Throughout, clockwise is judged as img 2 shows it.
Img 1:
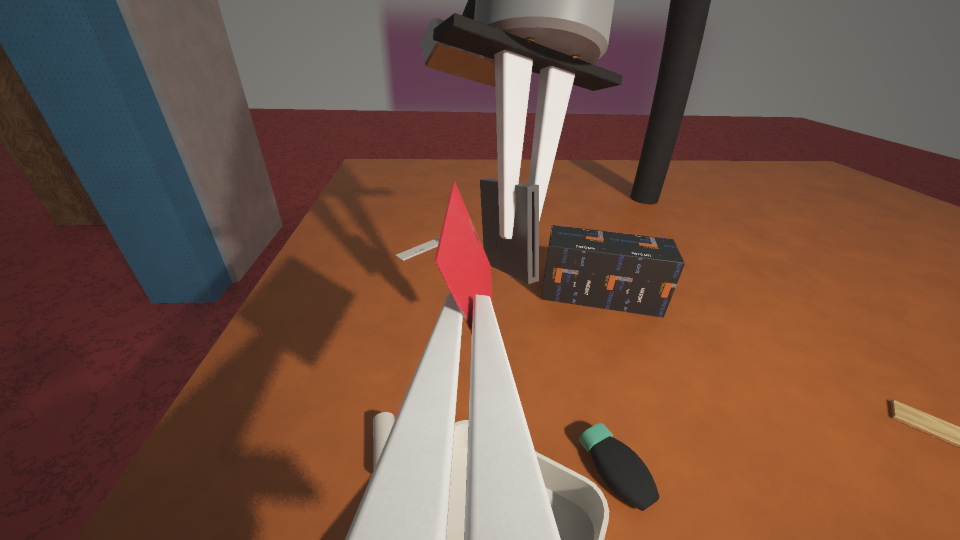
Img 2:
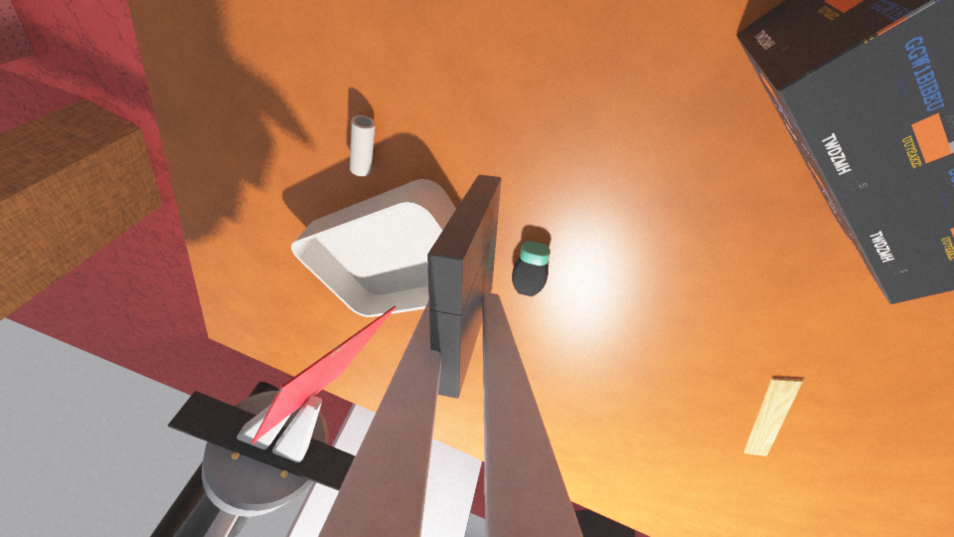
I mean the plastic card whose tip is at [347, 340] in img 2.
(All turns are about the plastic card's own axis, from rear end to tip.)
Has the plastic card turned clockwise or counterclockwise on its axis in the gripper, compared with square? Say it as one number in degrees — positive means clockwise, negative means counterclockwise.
25

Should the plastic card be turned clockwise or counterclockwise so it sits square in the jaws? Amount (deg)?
counterclockwise, 25°
